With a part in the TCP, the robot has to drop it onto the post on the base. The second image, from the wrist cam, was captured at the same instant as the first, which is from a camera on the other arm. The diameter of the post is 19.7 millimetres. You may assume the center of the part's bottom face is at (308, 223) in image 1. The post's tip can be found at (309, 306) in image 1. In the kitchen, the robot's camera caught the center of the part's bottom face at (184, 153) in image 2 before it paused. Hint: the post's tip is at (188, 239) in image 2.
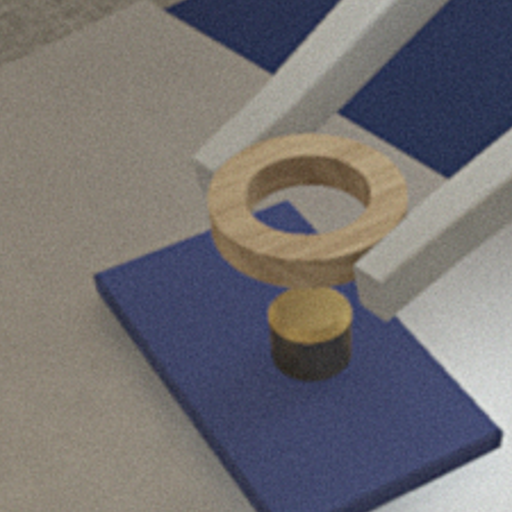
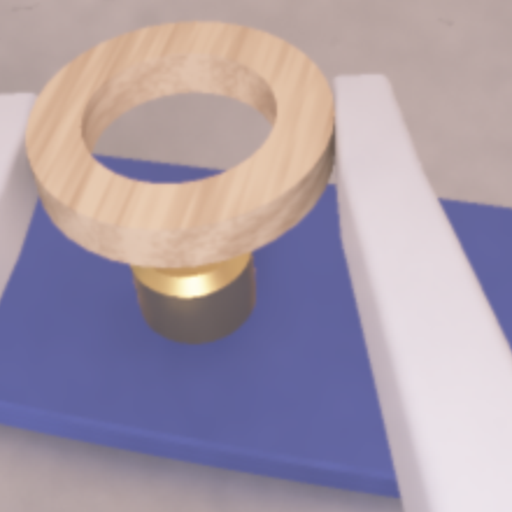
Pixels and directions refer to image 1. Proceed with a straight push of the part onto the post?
No. Move the part 0.3 cm towards the camera. Then slide it straight on.
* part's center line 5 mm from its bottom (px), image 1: (308, 204)
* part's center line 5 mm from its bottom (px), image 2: (180, 127)
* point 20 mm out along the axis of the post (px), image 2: (173, 146)
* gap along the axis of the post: 2.1 cm
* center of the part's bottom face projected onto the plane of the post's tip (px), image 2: (198, 250)
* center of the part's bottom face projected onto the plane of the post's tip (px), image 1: (311, 298)
